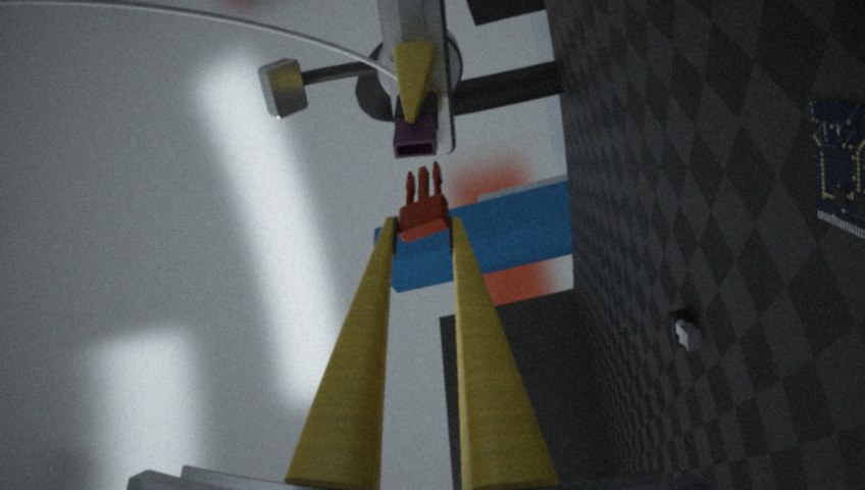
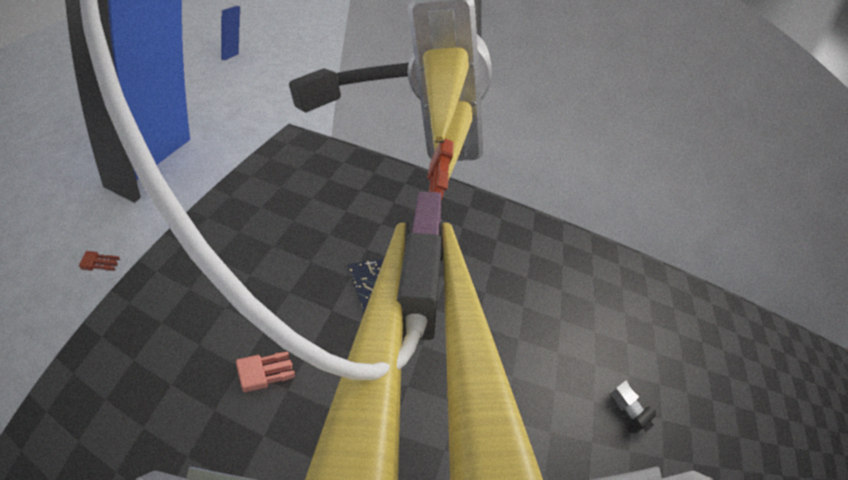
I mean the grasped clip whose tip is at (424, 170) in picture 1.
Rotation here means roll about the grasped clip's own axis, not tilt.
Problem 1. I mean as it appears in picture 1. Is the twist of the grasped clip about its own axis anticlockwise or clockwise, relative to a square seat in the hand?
Anticlockwise

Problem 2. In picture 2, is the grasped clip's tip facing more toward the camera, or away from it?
Toward

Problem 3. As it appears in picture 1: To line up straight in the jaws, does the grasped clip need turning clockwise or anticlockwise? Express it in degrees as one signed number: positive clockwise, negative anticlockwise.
27
